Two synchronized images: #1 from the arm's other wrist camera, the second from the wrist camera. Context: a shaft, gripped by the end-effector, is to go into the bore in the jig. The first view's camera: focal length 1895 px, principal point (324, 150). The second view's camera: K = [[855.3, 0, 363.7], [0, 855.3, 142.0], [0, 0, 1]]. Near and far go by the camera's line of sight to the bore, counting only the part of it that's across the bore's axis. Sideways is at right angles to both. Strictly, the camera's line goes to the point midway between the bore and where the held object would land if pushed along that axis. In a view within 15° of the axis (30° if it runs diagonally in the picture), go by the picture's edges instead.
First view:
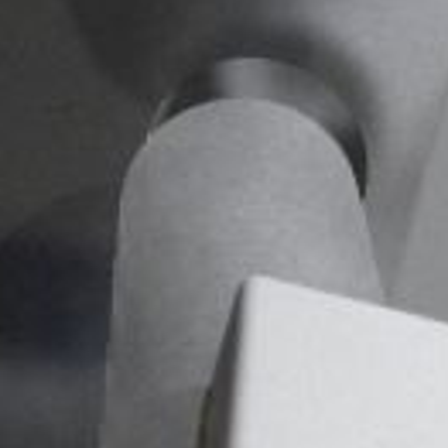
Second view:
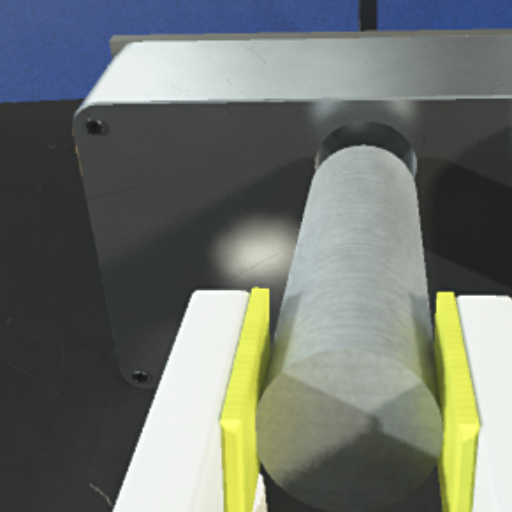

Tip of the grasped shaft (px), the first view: (240, 211)
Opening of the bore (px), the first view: (255, 167)
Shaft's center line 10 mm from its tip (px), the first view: (243, 253)
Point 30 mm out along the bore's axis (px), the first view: (200, 277)
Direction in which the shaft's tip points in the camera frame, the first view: [-0.07, -0.34, 0.94]
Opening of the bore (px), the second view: (365, 166)
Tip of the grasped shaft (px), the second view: (363, 196)
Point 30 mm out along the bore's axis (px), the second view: (365, 242)
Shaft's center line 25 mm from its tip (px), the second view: (360, 243)
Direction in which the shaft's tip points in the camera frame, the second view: [0.02, -0.28, 0.96]
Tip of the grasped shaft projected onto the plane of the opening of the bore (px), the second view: (363, 163)
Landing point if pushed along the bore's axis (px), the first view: (263, 164)

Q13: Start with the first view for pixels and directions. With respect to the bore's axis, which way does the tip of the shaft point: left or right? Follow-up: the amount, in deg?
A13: 10.9° left

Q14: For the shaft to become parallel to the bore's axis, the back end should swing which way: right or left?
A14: Left

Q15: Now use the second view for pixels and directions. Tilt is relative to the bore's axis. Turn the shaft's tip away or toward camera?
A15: toward
